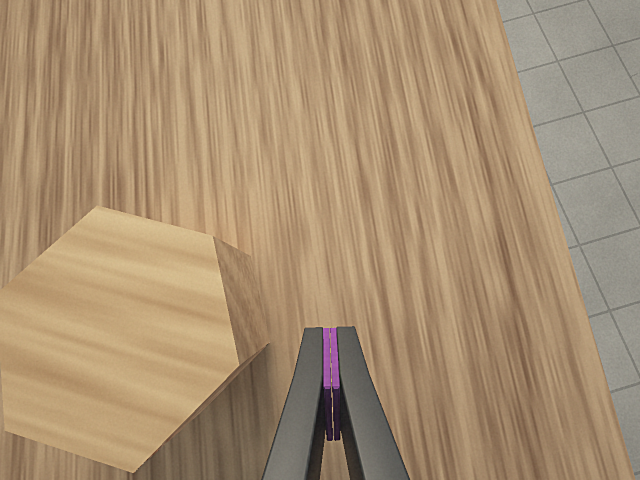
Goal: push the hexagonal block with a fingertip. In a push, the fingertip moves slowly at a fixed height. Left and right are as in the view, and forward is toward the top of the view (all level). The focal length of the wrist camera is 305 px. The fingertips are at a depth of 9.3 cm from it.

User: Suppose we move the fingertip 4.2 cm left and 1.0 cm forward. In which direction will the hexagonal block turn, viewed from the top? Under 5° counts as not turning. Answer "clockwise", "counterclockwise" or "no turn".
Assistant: no turn
